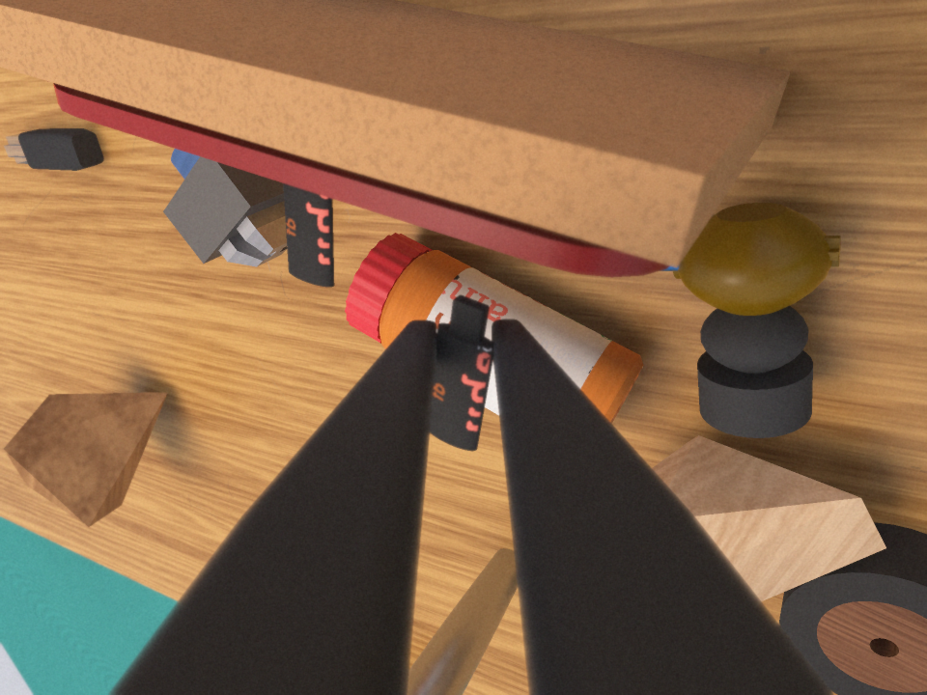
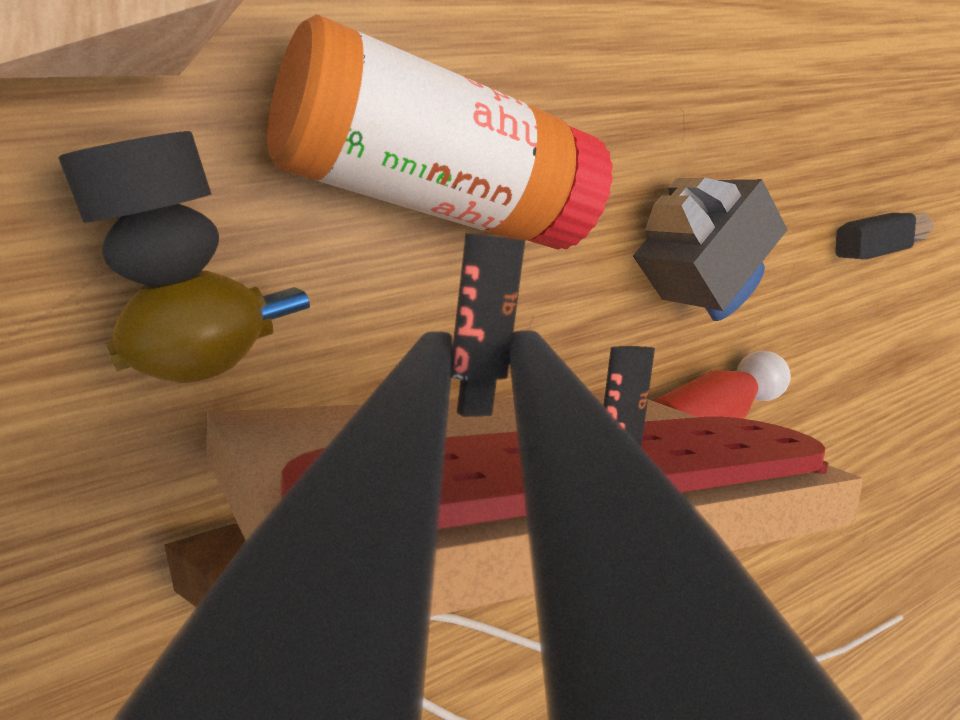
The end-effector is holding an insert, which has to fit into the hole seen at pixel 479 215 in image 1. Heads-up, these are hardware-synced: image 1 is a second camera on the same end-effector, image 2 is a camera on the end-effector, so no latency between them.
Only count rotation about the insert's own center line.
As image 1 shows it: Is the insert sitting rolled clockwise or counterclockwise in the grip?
Clockwise
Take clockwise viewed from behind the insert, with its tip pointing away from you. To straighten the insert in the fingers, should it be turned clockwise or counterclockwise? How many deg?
30° clockwise
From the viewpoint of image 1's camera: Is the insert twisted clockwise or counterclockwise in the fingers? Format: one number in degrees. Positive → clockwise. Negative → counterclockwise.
+30
